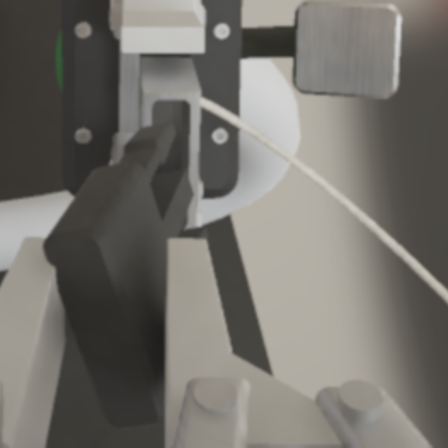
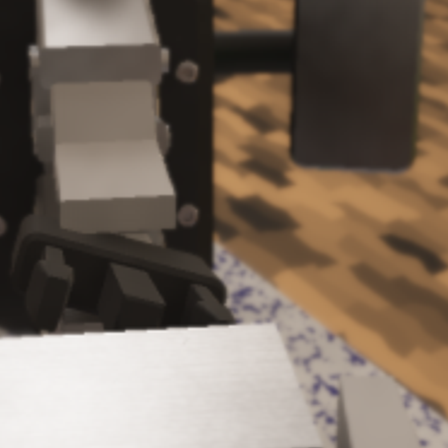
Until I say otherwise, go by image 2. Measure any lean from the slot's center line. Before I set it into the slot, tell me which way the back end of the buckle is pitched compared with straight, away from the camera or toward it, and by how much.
Away from the camera by 15°

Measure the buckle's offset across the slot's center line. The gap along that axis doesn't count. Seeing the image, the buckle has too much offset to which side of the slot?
The right

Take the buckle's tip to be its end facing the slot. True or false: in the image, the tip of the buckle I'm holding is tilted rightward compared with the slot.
True

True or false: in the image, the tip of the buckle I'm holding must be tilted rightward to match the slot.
False
